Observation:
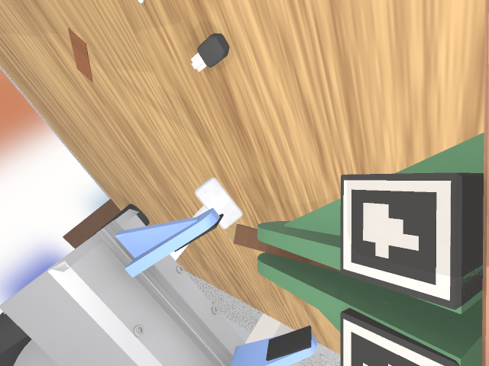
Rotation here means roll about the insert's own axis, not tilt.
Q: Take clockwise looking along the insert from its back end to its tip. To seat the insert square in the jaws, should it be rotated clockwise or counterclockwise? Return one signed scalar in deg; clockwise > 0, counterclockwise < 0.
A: -12
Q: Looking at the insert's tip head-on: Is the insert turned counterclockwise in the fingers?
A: Yes
